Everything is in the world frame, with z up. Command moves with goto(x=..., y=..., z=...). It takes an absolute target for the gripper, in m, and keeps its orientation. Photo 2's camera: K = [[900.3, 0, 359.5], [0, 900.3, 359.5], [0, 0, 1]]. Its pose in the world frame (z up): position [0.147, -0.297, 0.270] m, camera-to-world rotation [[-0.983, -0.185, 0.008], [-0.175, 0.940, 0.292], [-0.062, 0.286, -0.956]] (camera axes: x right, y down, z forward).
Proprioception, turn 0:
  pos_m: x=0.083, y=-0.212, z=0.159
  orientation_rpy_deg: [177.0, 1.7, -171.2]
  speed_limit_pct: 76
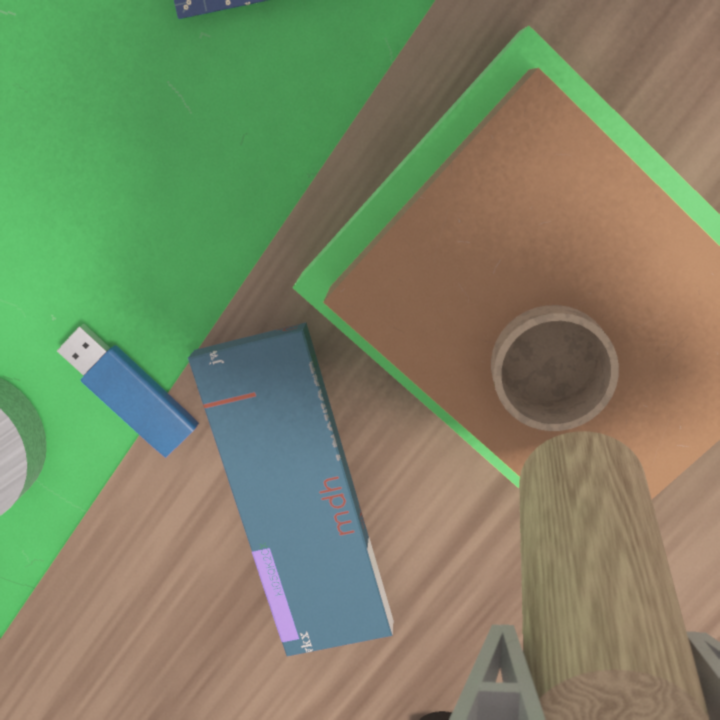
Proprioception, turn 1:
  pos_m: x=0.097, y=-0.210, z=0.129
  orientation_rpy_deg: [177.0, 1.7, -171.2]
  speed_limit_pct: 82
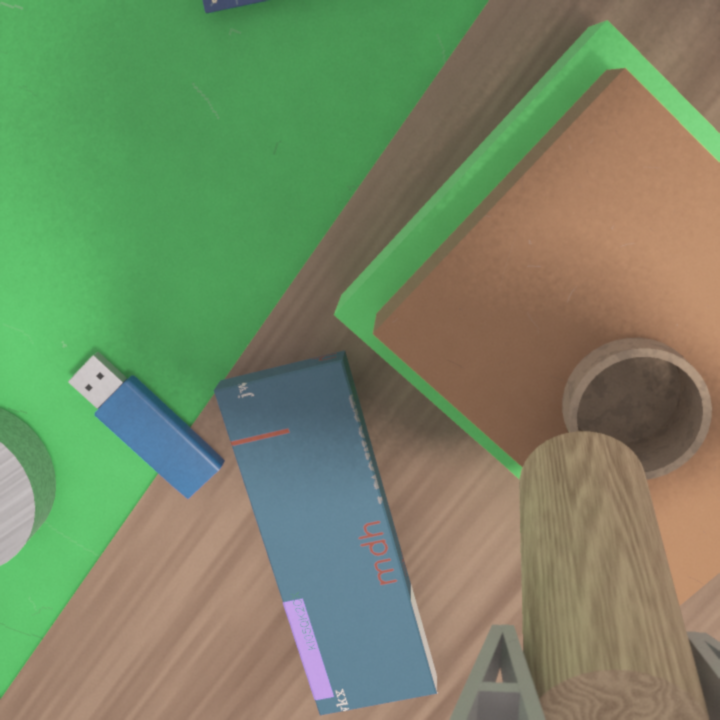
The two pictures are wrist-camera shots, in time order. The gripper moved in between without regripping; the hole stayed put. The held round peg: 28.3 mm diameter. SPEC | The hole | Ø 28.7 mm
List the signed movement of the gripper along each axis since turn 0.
x=0.014, y=0.002, z=-0.030

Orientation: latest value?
[177.0, 1.7, -171.2]

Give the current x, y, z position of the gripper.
x=0.097, y=-0.210, z=0.129
